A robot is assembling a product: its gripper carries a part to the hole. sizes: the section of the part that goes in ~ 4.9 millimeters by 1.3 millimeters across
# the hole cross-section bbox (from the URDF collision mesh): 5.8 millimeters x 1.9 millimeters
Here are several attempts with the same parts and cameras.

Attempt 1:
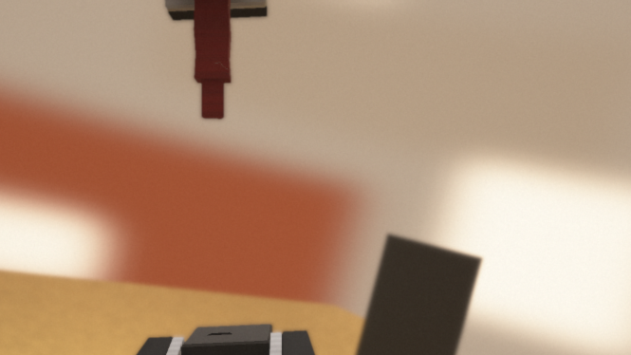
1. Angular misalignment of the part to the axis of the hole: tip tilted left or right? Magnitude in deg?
Left, 2.9°
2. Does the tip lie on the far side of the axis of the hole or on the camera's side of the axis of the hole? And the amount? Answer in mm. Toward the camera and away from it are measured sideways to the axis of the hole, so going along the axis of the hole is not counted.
Far side, 1.1 mm
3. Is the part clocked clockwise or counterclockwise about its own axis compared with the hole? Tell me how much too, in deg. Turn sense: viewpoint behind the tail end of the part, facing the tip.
0.0°
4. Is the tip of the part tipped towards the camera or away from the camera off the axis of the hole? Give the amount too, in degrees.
Towards, 0.9°
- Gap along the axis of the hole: 46.0 mm

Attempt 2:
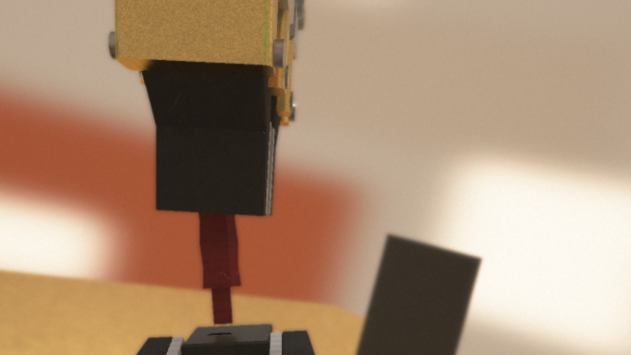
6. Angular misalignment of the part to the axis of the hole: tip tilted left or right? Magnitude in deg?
Right, 0.7°
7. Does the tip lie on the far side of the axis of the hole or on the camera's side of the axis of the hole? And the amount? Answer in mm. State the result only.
Camera's side, 0.7 mm
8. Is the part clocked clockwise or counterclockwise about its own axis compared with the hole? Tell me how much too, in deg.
Clockwise, 25.0°
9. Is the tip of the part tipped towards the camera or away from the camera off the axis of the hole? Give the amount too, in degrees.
Towards, 8.3°
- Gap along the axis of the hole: 2.2 mm

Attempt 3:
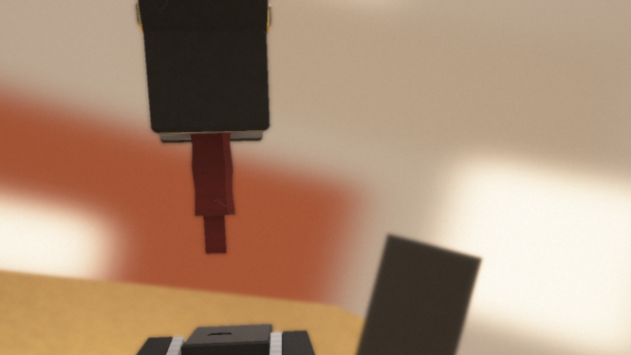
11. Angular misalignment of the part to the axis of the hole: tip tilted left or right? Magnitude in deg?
0.0°
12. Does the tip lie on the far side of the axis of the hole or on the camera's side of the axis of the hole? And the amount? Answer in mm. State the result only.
Camera's side, 3.7 mm
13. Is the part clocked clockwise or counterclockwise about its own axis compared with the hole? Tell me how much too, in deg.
Clockwise, 16.8°
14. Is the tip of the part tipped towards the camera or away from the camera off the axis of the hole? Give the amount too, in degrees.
0.0°
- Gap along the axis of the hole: 17.8 mm

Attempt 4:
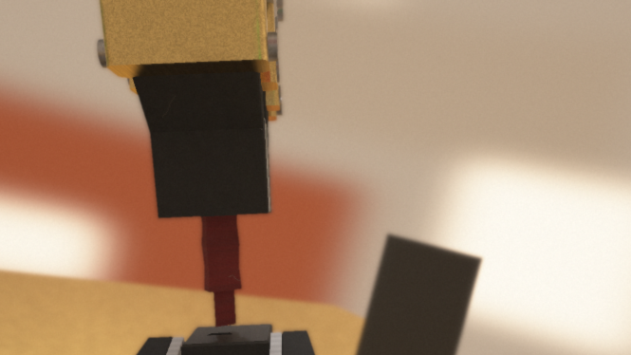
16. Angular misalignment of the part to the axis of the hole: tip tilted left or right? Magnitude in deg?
0.0°
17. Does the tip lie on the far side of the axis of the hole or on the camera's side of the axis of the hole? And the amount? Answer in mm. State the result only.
Far side, 1.7 mm
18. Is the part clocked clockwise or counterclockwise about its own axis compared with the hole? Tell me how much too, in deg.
Counterclockwise, 24.9°
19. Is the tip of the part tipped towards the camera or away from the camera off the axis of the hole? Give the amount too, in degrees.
0.0°
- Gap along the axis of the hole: 1.5 mm

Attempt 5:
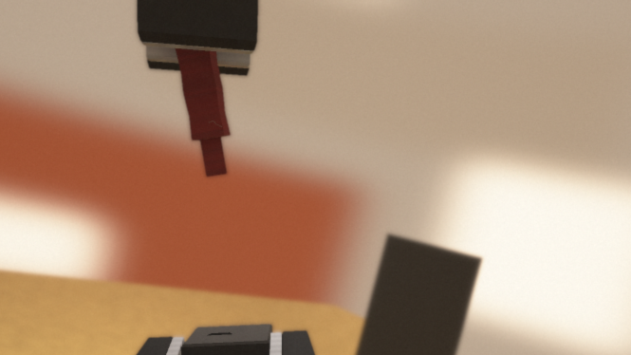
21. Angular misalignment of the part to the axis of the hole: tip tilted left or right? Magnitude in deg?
Right, 6.6°
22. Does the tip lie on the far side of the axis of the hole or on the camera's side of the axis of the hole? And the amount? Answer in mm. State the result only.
Far side, 0.6 mm
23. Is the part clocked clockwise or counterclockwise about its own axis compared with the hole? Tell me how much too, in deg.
Clockwise, 13.8°
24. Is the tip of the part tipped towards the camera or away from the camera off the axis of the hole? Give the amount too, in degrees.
Away, 3.8°
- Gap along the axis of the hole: 34.0 mm

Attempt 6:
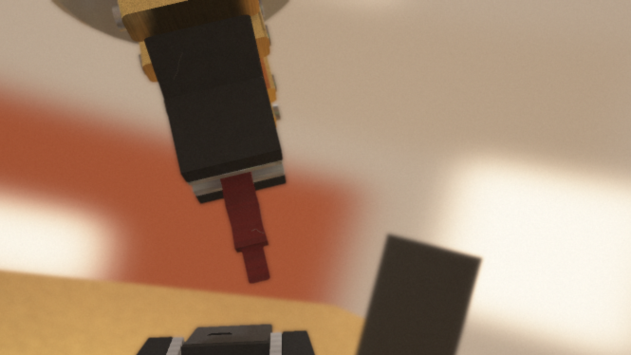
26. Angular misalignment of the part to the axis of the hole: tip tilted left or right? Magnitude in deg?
Right, 9.0°
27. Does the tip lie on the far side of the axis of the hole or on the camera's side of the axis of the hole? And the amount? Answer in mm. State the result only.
Camera's side, 1.4 mm
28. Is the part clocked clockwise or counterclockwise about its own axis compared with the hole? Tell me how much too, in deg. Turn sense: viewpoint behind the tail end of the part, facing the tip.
0.0°
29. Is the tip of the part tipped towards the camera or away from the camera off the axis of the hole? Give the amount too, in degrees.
Towards, 20.0°
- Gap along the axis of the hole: 11.1 mm

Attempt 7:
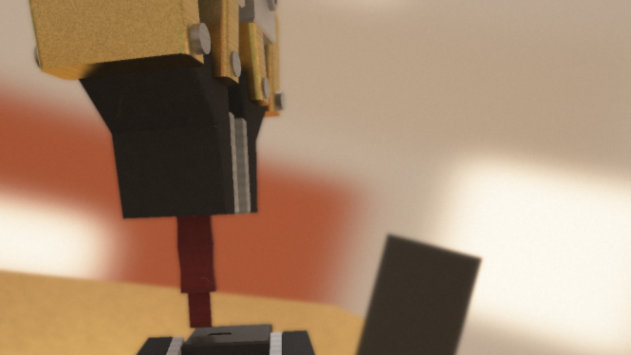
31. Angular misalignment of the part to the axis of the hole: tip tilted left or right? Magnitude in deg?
Right, 0.2°
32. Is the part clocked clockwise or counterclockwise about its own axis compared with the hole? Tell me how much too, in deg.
Counterclockwise, 2.2°
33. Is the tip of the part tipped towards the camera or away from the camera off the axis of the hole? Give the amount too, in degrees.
Away, 0.3°
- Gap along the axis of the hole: 1.7 mm

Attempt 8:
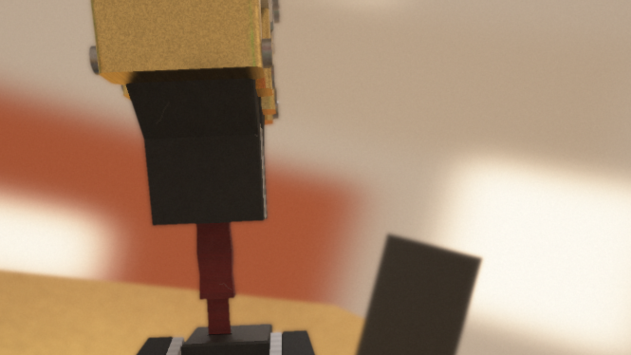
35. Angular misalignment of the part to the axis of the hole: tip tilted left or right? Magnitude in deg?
0.0°
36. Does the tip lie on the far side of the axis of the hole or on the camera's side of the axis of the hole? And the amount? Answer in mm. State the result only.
0.0 mm
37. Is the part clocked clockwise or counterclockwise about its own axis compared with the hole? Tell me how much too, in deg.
0.0°
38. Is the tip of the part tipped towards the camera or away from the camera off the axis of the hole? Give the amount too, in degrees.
0.0°
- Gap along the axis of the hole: 0.1 mm
